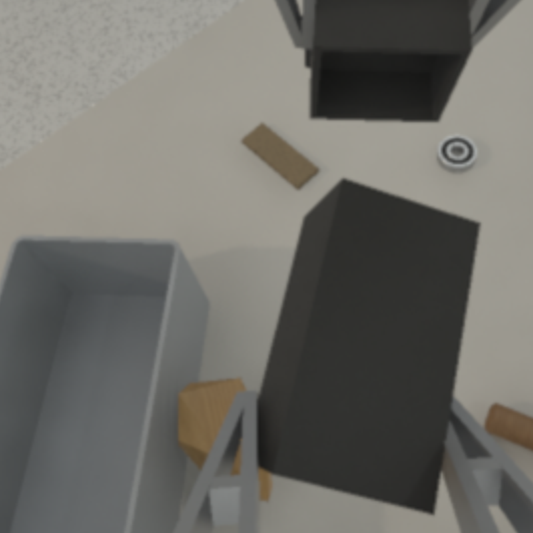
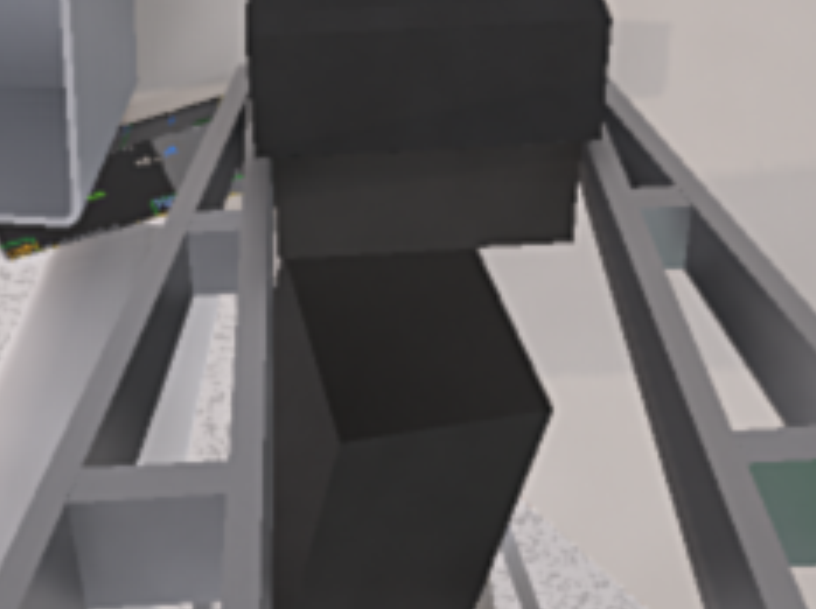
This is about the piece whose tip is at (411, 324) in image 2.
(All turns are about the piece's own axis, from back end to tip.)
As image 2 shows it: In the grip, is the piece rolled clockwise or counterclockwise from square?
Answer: Counterclockwise

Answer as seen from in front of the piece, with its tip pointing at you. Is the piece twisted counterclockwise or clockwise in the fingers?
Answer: Counterclockwise
